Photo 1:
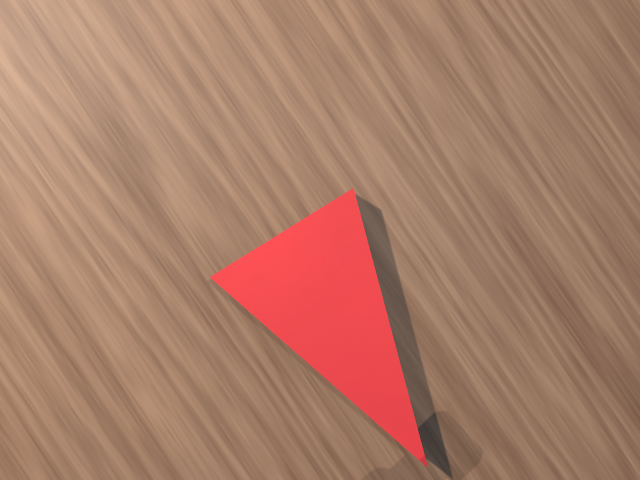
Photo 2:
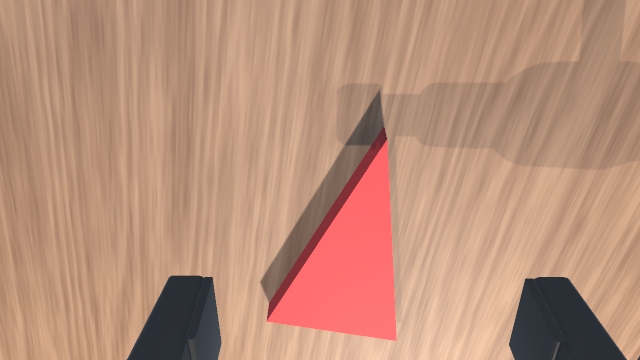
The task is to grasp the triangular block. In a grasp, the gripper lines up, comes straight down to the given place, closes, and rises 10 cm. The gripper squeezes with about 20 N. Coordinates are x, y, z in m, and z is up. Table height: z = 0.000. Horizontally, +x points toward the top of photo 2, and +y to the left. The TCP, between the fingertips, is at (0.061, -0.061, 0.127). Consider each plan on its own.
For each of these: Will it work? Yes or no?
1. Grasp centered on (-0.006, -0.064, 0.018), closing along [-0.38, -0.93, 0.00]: No
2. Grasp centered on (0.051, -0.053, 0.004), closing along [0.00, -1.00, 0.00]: Yes
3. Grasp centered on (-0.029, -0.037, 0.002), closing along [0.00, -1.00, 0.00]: No
